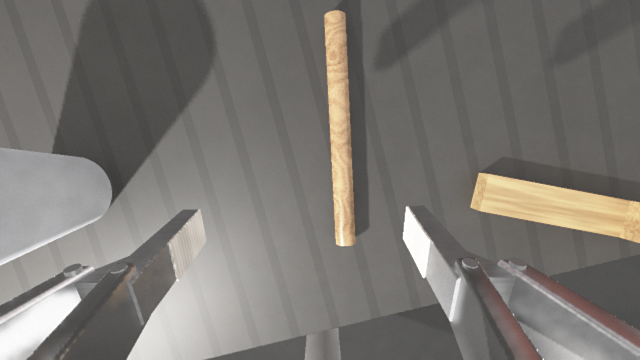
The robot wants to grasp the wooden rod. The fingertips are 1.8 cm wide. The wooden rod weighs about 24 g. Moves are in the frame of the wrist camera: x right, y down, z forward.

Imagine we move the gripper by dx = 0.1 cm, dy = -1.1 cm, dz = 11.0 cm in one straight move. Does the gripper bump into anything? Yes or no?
Yes

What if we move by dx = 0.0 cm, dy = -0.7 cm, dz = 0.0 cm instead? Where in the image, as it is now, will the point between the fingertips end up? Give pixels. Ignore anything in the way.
(303, 210)

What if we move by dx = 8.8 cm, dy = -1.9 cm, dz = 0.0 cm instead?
(481, 185)
